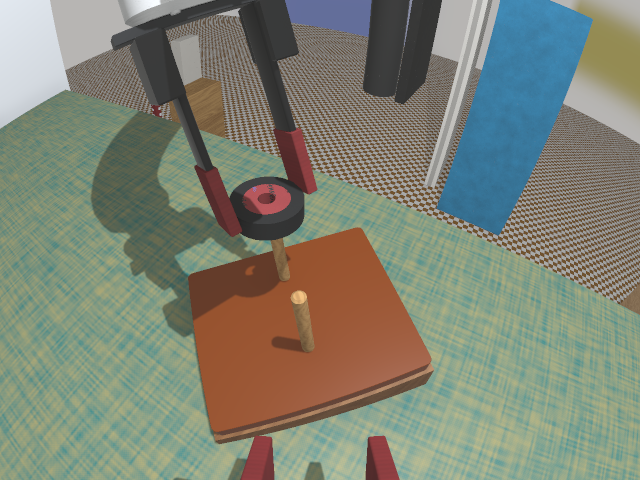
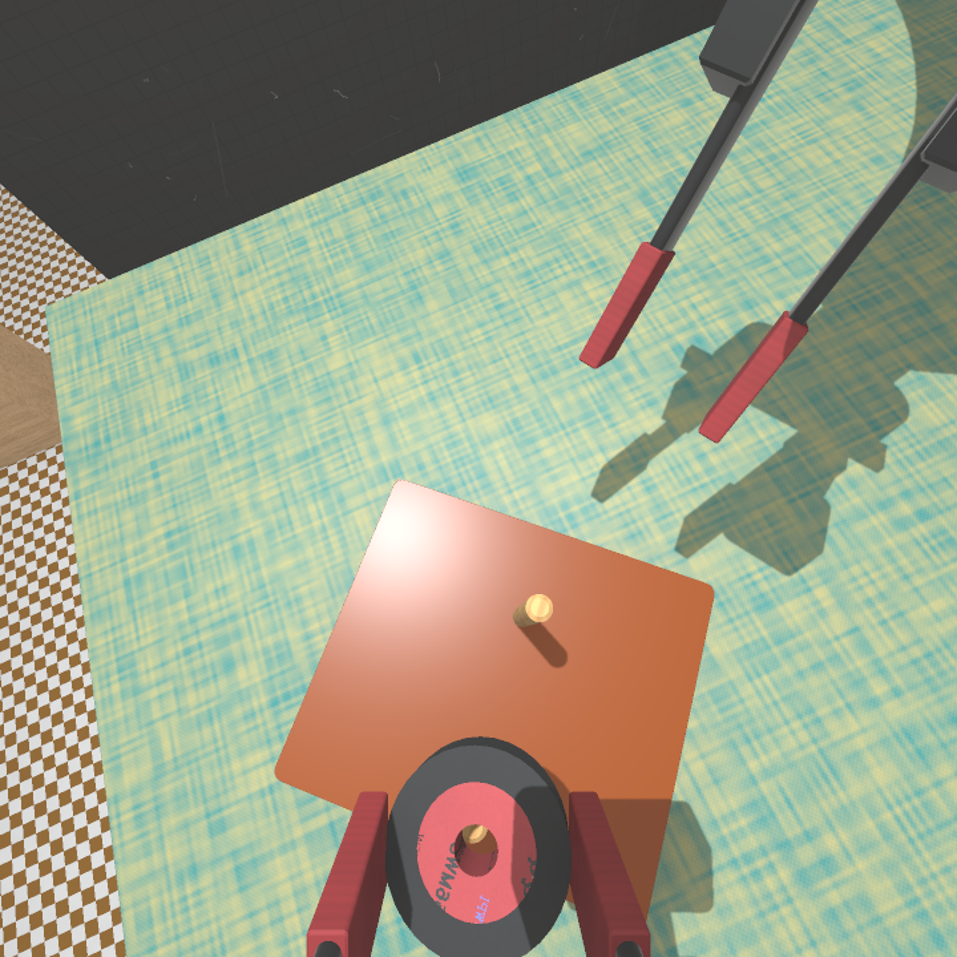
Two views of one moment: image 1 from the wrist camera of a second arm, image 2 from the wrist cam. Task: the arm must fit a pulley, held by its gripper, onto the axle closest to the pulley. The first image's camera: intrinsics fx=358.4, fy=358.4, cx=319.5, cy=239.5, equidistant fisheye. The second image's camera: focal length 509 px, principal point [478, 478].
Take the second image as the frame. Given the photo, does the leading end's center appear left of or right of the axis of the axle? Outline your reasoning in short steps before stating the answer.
Leading end at [482, 830], axle at [472, 827]
Gap along the axis ≈ 3.1 mm
Pushed straight on, it lands at [482, 826]
Its miss has a component of 9.6 px right
Scale that way ≈ 3.66 px/mm
Offset = 9.6 / 3.66 = 2.6 mm
Answer: Right

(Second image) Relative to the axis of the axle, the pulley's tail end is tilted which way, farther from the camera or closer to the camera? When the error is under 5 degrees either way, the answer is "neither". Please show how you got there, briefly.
Leading end at [482, 830]
10 mm back along its center line: [477, 844]
If it were straight, that would be at [482, 845]
The difference has a component of 0.2 px closer to the camera
At about 4.7 px/mm, that's 0.2 / 4.7 = 0.0 mm
Its tail end leans asin(0.0 / 10) = 0° that way
Answer: neither
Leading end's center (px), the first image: [267, 215]
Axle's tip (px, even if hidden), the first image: [271, 216]
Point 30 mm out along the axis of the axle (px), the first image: [264, 180]
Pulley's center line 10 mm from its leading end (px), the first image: [266, 203]
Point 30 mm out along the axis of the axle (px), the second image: [470, 875]
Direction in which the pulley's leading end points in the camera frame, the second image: [0.12, 0.30, 0.95]
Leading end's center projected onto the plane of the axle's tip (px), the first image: [268, 219]
